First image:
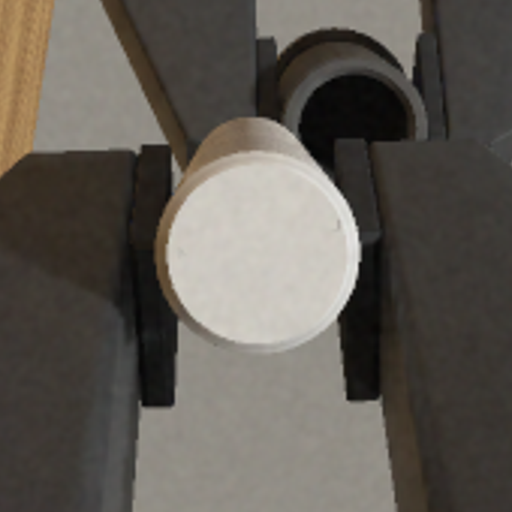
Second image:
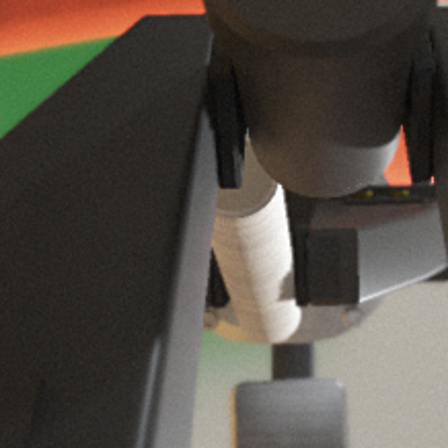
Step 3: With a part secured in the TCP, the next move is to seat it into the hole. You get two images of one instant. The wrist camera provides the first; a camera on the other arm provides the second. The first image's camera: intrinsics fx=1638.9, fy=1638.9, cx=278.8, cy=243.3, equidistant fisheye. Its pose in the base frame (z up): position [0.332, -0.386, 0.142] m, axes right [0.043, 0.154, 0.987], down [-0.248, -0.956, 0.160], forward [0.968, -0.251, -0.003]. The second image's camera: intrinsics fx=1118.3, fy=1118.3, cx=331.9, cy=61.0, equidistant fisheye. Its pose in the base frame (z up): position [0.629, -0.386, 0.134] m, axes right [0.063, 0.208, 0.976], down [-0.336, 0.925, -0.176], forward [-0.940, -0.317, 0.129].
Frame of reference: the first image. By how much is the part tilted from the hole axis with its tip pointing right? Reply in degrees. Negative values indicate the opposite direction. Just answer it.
-0.2

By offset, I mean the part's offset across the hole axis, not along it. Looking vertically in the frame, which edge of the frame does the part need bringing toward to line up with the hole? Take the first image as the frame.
The top edge

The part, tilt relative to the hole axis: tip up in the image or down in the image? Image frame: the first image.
Down

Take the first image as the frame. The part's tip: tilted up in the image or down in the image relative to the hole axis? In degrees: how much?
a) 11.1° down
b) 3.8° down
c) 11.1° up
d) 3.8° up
b
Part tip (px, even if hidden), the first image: (250, 175)
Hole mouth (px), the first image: (354, 129)
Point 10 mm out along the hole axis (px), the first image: (360, 139)
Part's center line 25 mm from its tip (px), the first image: (252, 193)
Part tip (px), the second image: (234, 174)
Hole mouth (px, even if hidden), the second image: (324, 126)
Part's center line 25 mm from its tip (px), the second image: (249, 237)
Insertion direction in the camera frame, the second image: [0.00, -0.41, -0.91]
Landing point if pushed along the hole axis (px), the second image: (218, 112)
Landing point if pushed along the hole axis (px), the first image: (250, 149)
